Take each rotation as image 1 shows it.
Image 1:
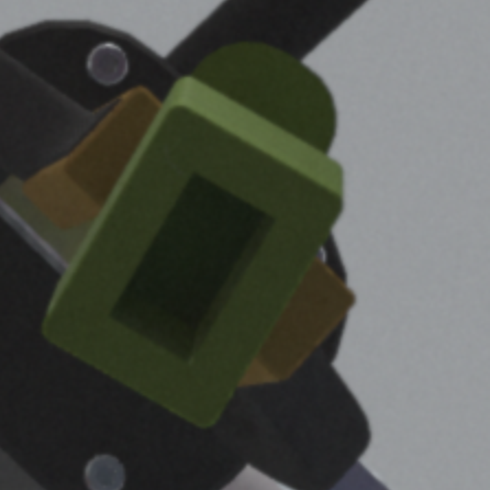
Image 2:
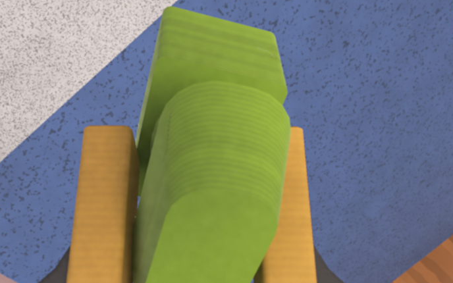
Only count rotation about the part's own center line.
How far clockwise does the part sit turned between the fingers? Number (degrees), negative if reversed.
-15
